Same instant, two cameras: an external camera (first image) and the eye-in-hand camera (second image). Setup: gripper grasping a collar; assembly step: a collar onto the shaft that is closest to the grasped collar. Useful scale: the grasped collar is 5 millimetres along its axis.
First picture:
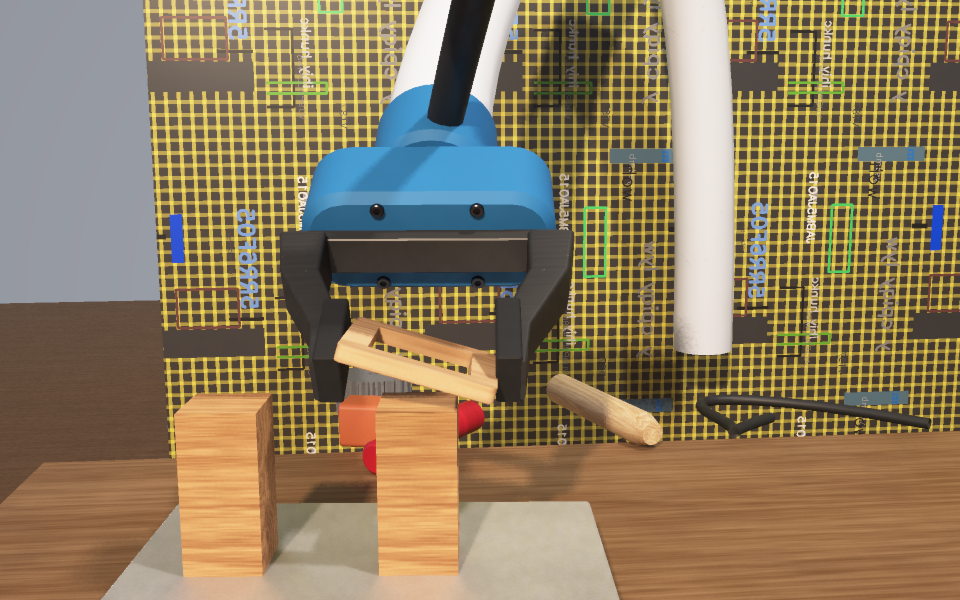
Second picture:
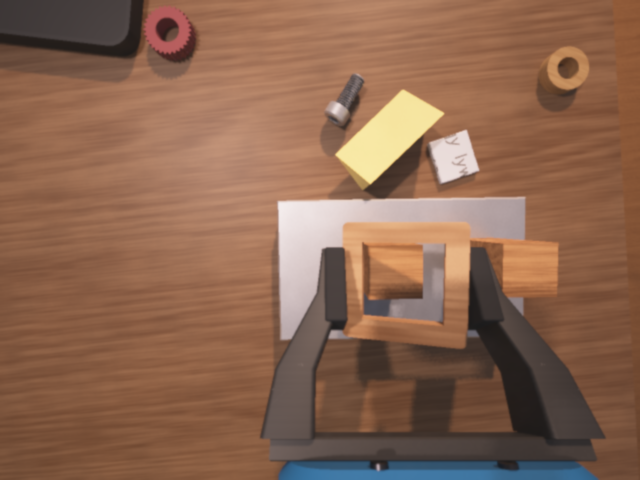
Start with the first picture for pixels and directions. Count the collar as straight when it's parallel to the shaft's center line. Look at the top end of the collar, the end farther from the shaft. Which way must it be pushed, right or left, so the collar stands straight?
Left
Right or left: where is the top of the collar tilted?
right
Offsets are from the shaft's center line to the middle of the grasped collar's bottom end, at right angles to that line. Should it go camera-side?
Yes.
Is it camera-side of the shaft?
No.
